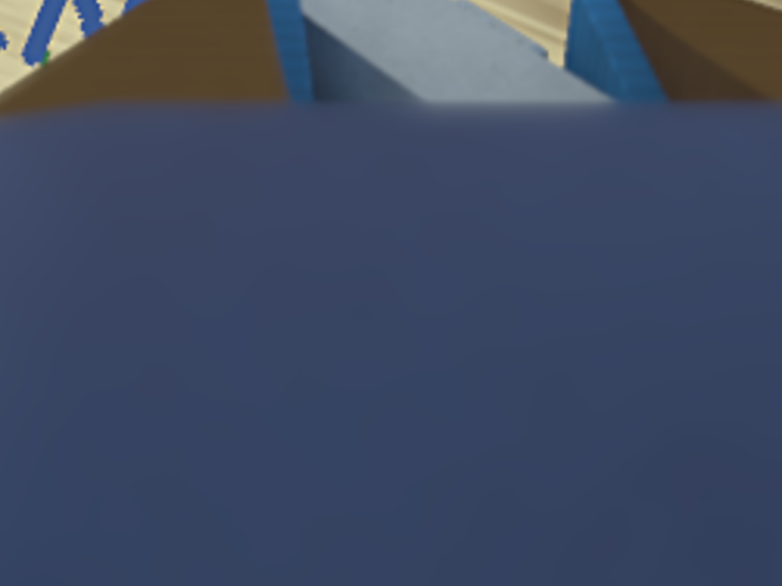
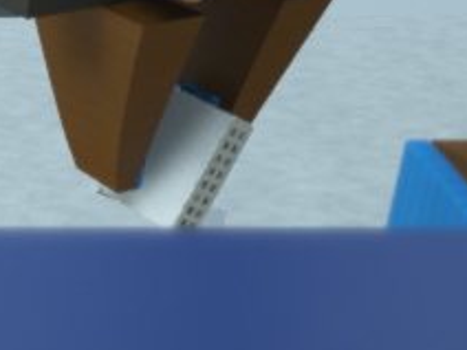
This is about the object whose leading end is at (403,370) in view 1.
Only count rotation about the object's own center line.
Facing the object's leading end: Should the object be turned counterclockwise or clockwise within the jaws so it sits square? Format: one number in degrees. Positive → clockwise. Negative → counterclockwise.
-28.2
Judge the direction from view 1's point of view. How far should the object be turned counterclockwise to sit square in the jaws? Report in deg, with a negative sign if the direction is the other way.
-28.2
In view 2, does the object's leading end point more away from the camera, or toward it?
Toward
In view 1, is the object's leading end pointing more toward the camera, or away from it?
Away
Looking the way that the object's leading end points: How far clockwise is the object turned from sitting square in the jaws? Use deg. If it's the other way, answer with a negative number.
-28.2
